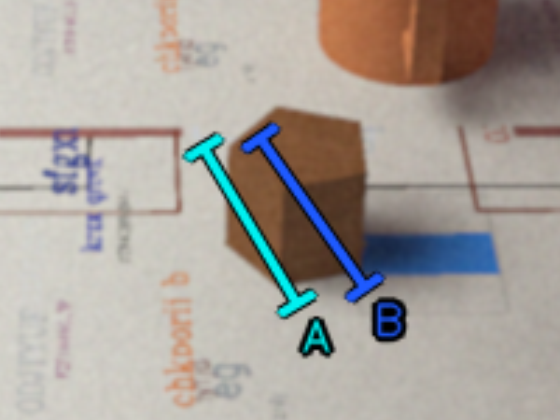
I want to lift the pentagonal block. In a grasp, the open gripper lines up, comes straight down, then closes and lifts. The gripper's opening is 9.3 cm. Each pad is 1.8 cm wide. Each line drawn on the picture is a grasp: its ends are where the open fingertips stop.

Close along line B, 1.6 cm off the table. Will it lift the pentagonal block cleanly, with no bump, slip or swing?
Yes.
